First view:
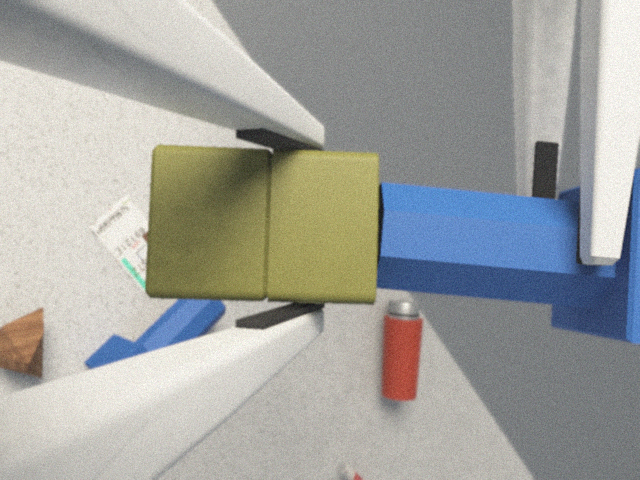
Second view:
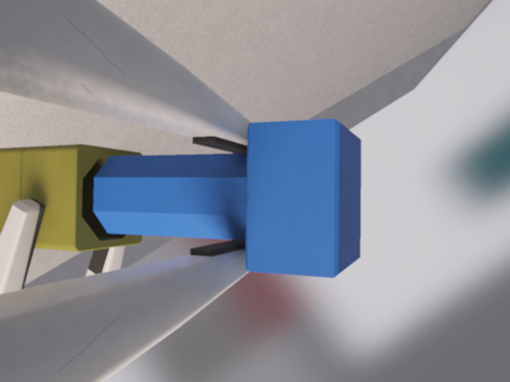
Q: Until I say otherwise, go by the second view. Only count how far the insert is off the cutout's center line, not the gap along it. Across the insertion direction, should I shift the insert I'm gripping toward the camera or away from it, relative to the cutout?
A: I should shift it toward the camera.

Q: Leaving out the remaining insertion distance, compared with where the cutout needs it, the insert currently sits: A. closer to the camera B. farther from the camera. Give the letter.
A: B

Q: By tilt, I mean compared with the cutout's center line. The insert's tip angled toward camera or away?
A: toward

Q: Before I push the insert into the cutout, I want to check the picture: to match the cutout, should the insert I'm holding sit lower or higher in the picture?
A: lower

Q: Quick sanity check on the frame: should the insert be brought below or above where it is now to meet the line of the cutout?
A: Below
